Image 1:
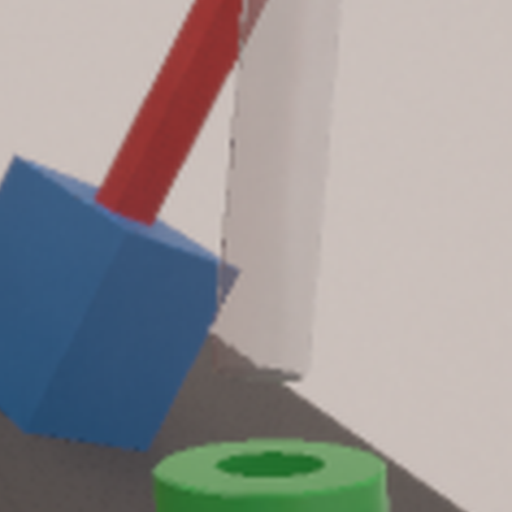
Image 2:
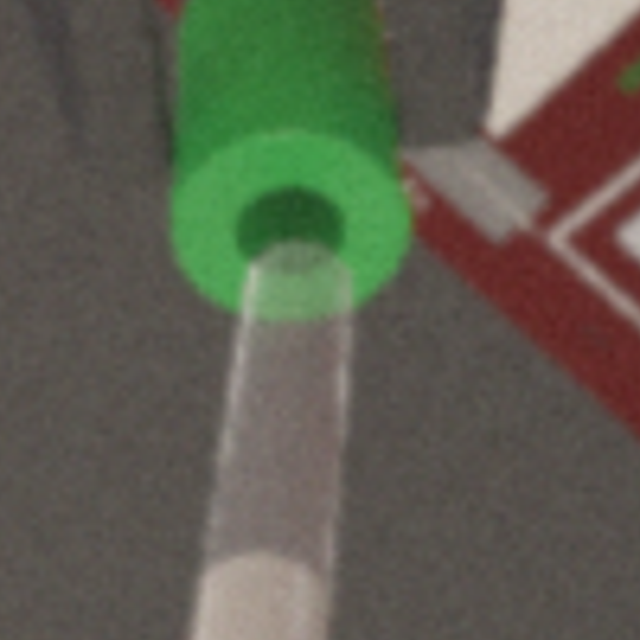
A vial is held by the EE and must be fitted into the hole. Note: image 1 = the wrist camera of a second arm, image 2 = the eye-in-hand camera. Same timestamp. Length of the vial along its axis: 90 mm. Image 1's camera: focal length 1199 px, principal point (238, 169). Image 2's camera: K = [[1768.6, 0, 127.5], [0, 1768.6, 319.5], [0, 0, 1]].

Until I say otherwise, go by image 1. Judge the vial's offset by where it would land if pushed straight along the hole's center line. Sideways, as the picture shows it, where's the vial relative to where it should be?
Too far left
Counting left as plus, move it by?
-1 mm
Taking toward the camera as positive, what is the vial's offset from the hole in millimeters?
1 mm
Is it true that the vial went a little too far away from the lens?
No
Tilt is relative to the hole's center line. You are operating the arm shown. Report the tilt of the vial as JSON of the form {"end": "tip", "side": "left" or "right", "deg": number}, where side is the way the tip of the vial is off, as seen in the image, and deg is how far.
{"end": "tip", "side": "left", "deg": 6}
